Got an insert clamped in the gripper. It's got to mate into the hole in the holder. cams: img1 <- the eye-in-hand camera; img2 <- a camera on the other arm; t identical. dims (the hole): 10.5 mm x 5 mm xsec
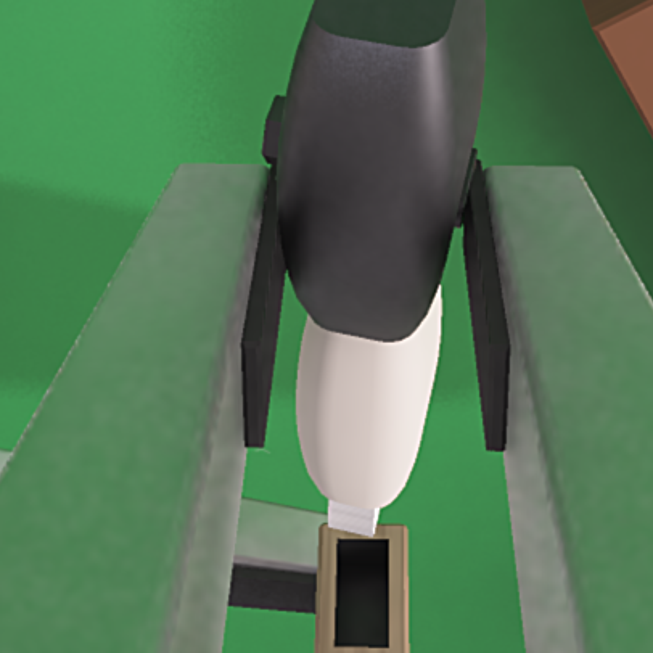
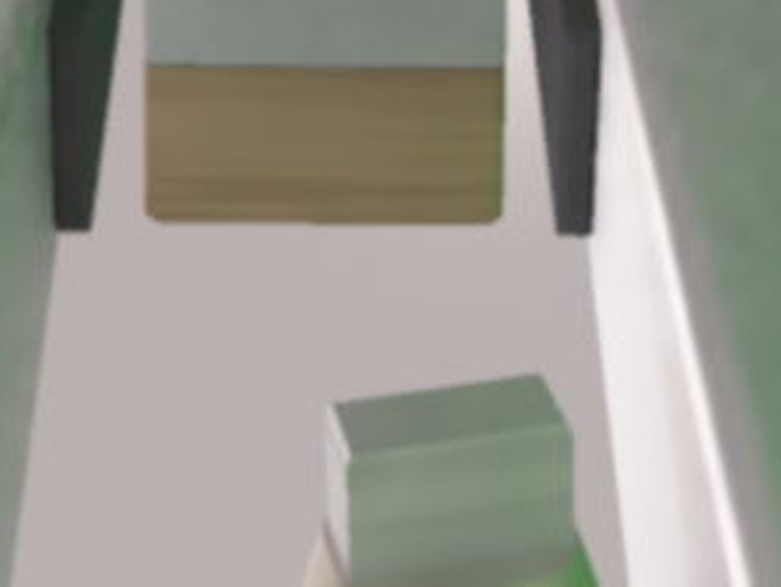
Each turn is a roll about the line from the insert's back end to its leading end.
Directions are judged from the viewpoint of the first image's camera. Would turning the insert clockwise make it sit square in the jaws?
No
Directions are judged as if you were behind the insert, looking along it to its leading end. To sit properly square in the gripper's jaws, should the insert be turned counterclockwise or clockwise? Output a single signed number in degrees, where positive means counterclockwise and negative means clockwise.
12
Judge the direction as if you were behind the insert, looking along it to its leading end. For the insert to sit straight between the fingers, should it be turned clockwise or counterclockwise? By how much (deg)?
Counterclockwise, 12°
